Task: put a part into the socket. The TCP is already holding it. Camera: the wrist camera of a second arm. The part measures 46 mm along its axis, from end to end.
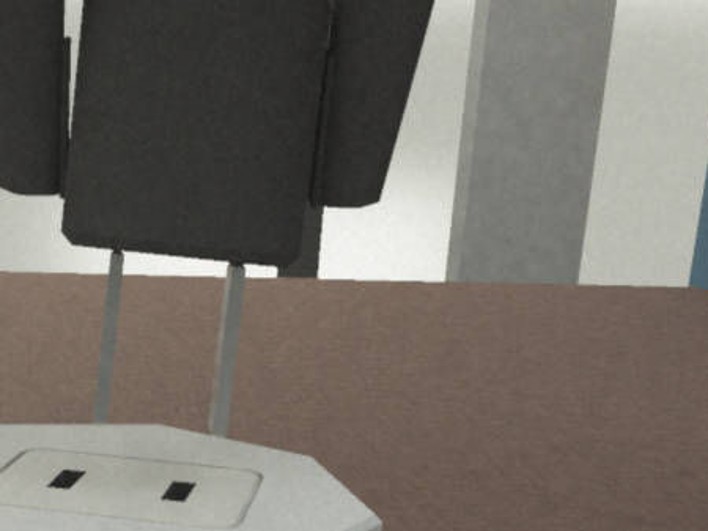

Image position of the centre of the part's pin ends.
(158, 427)

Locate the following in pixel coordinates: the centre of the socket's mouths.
(122, 485)

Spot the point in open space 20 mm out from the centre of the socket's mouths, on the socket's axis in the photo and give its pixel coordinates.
(130, 304)

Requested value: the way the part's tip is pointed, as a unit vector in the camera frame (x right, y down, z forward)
[-0.10, 0.98, 0.17]

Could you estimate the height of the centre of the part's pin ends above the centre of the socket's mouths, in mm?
7

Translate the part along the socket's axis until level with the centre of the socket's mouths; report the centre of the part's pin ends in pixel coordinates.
(155, 488)

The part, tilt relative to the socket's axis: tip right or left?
Left

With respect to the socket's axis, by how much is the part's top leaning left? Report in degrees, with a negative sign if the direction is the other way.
-3

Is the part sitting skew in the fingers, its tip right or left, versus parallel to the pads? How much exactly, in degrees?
4 deg left

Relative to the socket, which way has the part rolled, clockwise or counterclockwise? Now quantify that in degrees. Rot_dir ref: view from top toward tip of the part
13 deg counterclockwise

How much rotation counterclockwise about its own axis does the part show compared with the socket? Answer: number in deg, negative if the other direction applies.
+13

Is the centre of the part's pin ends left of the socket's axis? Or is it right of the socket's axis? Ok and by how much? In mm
4 mm right

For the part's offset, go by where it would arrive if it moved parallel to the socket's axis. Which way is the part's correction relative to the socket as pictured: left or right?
Left

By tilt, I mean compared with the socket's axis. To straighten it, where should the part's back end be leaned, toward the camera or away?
It should be leaned toward the camera.

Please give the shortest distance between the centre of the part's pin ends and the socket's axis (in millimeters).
4
